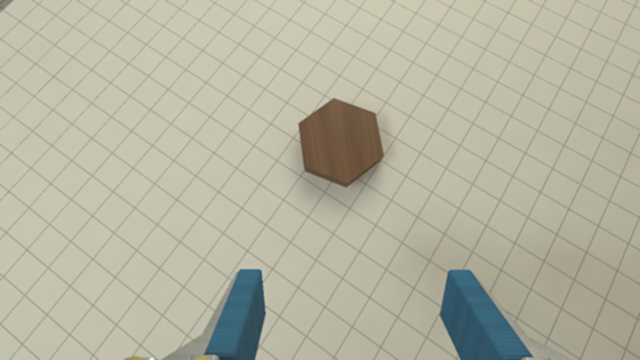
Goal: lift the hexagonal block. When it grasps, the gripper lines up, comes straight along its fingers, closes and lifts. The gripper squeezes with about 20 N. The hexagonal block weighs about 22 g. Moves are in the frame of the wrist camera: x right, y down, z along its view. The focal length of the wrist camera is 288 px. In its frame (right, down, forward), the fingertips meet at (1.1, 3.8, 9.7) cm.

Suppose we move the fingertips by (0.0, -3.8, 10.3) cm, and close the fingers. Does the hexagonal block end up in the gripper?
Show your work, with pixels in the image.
Open fingertips: (293, 180) and (379, 180)
Their height above the table: 1.0 cm
Way in: clear.
The fingers overlap it by 0.4 cm from their tips.
They meet a corner or a slope.
That's too steep for friction to hold.
Answer: No.

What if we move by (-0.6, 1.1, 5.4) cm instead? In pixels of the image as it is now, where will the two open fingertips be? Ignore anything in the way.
(273, 272) and (387, 272)

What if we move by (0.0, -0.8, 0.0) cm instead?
(264, 268) and (442, 269)

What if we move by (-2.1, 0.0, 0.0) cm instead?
(200, 292) and (378, 293)

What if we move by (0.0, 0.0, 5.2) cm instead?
(283, 253) and (400, 253)
